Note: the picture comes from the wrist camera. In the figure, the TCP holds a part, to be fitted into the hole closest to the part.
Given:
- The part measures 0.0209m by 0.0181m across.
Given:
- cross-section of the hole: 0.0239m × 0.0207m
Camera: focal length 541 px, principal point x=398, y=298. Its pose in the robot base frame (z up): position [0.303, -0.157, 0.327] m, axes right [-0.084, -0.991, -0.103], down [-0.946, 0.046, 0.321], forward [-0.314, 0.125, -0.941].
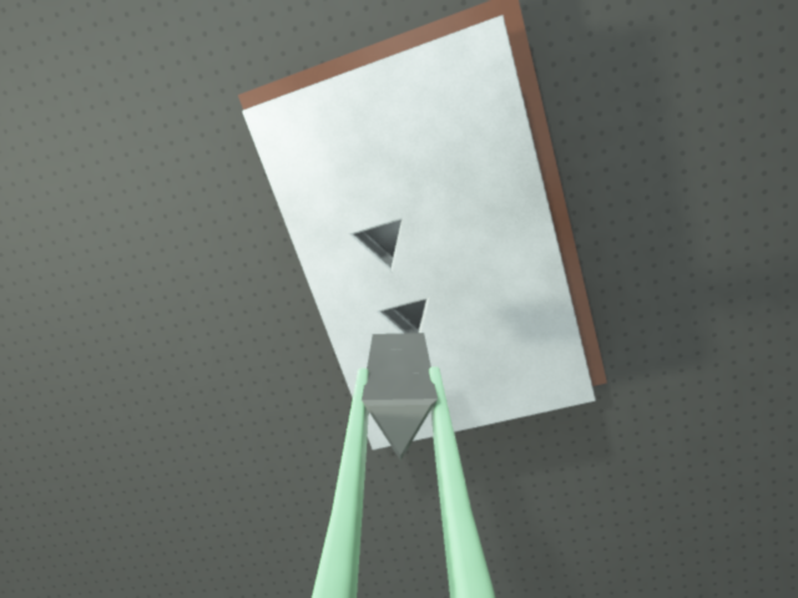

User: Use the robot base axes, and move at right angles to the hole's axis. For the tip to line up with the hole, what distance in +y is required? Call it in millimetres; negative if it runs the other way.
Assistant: 0

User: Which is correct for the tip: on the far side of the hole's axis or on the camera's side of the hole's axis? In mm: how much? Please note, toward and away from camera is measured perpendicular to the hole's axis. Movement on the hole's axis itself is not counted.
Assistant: 3 mm to the camera's side

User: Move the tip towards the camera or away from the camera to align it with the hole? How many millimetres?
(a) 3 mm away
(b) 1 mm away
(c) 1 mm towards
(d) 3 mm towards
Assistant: a

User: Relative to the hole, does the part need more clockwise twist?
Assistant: No.

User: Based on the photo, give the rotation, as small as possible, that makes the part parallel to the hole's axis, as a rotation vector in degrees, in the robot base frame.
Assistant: [-7, -8, 0]

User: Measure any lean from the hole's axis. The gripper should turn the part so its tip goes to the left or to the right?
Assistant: So the tip goes to the right.

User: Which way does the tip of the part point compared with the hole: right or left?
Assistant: Left

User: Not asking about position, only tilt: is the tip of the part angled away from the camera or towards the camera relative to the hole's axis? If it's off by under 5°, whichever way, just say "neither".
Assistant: away

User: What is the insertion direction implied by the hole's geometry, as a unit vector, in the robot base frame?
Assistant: [0.00, 0.00, -1.00]

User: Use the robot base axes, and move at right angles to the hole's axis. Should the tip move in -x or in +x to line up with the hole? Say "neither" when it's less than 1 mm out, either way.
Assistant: -x

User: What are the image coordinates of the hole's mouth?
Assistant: x=407, y=318

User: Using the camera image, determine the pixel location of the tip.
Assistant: x=398, y=346

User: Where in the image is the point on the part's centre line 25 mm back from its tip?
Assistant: x=398, y=365

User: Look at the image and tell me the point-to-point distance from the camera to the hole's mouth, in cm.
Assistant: 25.9 cm

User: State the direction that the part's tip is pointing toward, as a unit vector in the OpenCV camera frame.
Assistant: [-0.01, -0.19, 0.98]

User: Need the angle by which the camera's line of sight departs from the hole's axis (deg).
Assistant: 22

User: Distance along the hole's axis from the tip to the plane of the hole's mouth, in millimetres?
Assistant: 40 mm

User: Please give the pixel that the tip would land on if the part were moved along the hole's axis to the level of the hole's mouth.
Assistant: x=407, y=312

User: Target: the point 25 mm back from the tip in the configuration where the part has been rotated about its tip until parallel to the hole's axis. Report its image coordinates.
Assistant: x=391, y=374
